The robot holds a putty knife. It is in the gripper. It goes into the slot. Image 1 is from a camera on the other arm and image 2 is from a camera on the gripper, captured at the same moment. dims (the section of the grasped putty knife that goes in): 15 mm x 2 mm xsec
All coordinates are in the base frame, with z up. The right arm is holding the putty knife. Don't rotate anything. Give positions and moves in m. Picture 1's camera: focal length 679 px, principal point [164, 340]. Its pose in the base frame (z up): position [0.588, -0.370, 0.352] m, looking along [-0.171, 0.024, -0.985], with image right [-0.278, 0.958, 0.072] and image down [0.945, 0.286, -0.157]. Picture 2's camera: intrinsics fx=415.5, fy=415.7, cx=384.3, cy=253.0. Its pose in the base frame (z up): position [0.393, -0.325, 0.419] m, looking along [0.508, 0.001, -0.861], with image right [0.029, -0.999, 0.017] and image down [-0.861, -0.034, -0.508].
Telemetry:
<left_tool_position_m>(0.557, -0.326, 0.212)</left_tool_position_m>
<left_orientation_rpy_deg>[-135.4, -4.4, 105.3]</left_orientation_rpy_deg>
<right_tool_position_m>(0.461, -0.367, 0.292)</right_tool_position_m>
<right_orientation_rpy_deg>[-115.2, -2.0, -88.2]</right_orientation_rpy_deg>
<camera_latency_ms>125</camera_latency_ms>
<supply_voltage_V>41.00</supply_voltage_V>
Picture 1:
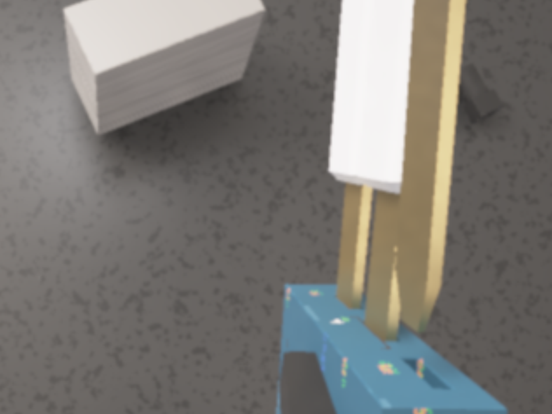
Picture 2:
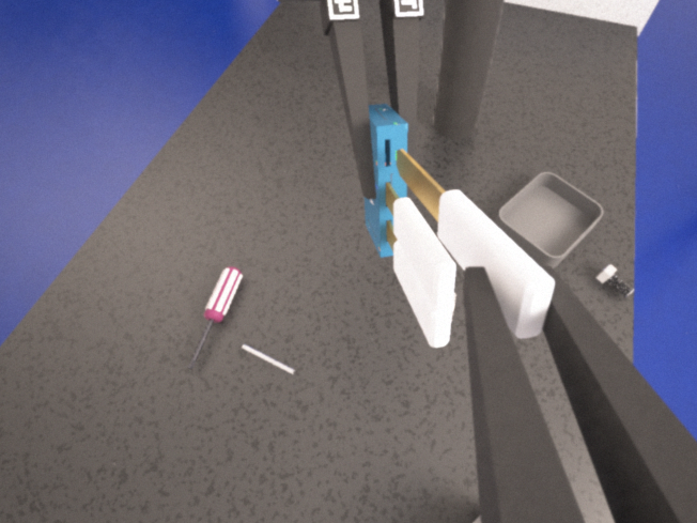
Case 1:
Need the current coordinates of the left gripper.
(0.557, -0.326, 0.212)
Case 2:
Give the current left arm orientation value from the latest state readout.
[-135.4, -4.4, 105.3]
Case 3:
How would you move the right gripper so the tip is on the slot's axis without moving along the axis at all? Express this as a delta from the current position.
(-0.001, 0.003, 0.000)
